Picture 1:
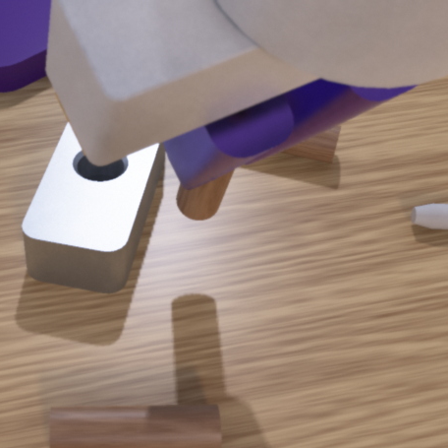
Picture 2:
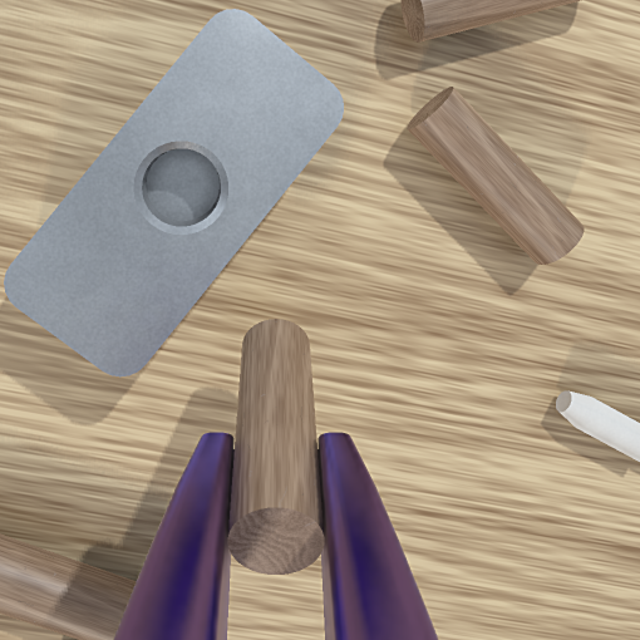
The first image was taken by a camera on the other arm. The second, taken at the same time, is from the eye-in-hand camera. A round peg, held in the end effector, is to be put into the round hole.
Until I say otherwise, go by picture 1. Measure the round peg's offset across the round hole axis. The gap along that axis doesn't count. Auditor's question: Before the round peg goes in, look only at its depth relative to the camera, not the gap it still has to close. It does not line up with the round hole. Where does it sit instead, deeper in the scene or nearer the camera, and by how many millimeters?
Nearer the camera, 22.3 mm

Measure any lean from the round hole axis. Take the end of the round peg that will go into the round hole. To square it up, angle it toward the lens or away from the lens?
Toward the lens
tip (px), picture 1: [198, 200]
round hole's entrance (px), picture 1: [100, 162]
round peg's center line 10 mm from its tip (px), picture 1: [202, 188]
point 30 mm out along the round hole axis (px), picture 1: [99, 98]
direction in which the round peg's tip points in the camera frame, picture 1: [-0.03, 0.38, 0.92]
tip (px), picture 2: [276, 347]
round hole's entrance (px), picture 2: [181, 188]
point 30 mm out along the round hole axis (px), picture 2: [176, 197]
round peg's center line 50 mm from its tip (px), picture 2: [276, 538]
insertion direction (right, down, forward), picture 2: [-0.11, -0.06, 0.99]
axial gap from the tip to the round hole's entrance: 3.1 mm
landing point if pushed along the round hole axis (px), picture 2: [274, 343]
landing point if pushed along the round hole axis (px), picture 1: [197, 206]

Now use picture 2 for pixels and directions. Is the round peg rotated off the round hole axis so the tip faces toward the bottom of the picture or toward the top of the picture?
up

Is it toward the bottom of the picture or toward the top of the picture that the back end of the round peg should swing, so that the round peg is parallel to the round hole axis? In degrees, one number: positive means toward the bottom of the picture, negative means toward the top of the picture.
-20.9

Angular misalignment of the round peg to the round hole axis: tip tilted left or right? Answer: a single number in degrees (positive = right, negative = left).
+5.9

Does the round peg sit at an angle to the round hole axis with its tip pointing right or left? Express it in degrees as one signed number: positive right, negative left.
+5.9

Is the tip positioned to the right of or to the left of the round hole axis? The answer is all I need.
right
